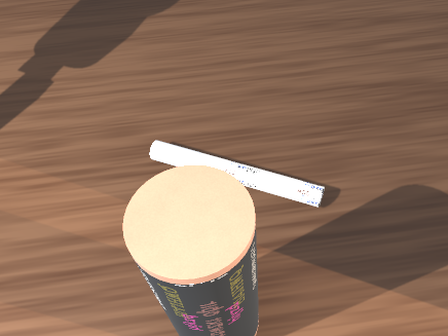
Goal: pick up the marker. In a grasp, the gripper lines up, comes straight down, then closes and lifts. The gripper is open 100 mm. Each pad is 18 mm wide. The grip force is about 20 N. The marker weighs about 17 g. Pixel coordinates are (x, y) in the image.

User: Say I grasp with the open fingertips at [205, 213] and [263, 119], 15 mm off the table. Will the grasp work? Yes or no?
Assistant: No
